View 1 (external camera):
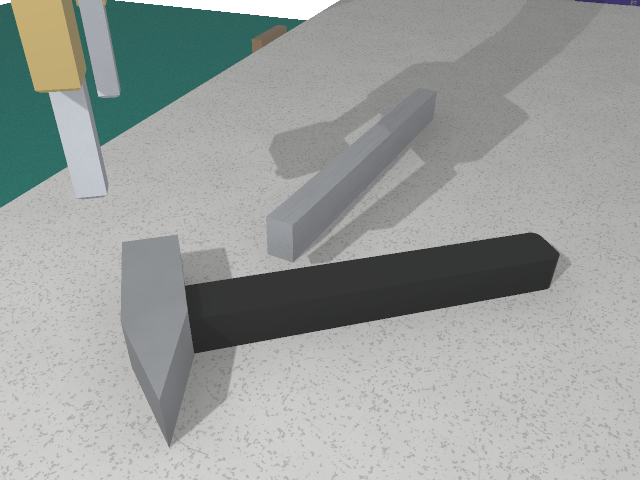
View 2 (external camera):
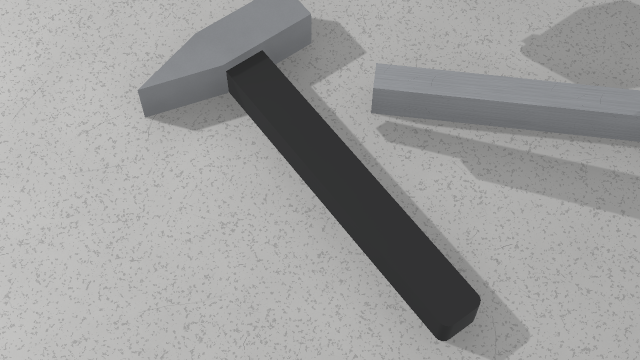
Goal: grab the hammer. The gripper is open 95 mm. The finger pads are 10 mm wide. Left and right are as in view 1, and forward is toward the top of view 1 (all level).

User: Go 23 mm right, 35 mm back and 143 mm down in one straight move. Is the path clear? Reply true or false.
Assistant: false
